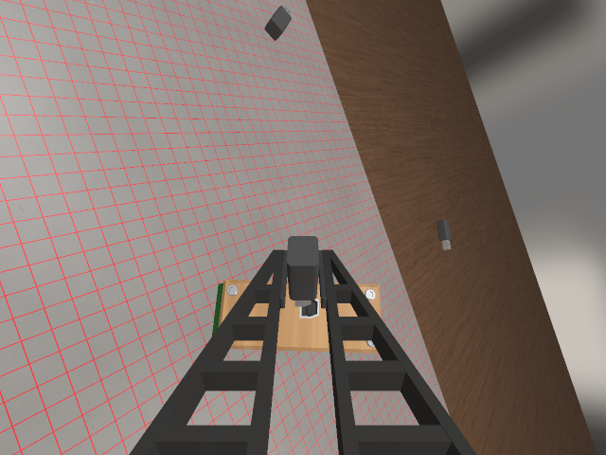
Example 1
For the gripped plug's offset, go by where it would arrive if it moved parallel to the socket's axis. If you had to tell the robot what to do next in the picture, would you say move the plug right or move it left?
I'd say move it right.
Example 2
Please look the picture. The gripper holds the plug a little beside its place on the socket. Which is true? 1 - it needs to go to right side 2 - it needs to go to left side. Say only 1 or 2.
1
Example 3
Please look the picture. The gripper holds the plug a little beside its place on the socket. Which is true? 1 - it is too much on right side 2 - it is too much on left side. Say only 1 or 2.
2
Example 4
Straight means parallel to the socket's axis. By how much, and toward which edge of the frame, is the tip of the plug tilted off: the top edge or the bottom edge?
21° toward the bottom edge
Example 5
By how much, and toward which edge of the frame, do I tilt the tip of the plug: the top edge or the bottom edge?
21° toward the top edge
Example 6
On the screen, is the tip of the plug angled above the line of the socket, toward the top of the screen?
No
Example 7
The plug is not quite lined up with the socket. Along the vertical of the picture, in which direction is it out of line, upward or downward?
Upward
